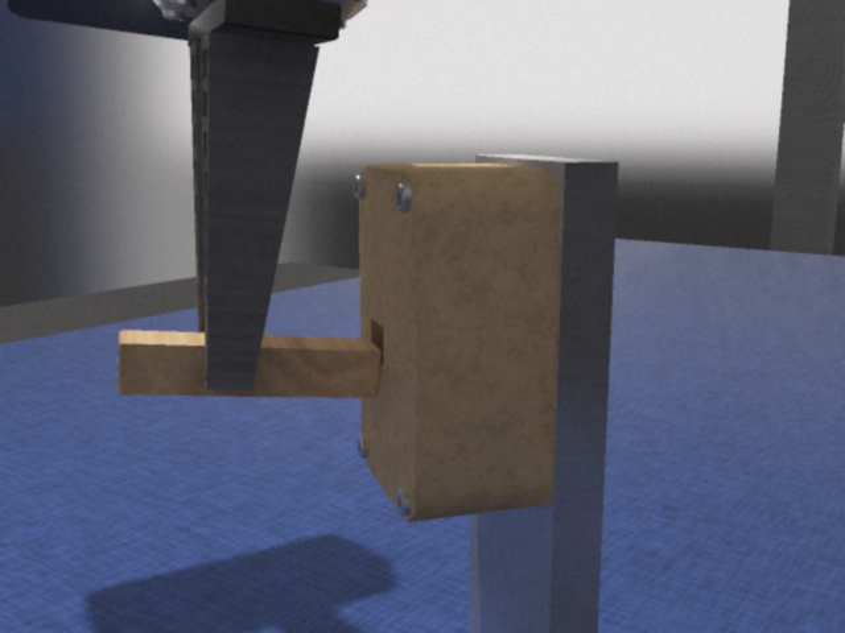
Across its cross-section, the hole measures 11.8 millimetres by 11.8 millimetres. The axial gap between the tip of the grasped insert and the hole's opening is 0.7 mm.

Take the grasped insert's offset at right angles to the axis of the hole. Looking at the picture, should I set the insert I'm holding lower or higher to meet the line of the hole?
higher
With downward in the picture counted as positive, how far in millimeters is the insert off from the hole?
+4.9 mm
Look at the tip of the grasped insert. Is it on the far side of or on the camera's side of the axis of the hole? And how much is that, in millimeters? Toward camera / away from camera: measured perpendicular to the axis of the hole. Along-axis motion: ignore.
1.4 mm to the far side
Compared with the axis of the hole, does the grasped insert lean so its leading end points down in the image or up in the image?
Down
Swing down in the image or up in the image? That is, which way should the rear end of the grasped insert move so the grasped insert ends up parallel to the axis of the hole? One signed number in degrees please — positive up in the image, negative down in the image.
-5
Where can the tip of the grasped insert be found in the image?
[374, 368]
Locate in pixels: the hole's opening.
[377, 347]
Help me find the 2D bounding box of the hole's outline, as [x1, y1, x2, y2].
[370, 317, 383, 377]
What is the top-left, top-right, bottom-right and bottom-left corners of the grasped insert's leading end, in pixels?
[371, 341], [382, 352], [377, 395], [366, 382]
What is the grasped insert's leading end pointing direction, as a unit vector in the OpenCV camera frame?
[0.95, 0.04, 0.31]
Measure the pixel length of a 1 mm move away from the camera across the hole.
1.0
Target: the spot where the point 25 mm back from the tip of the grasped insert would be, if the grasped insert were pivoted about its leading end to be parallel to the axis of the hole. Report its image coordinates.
[268, 376]
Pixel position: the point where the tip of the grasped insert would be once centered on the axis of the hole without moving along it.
[374, 347]
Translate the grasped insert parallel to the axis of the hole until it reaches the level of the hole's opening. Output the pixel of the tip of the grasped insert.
[377, 367]
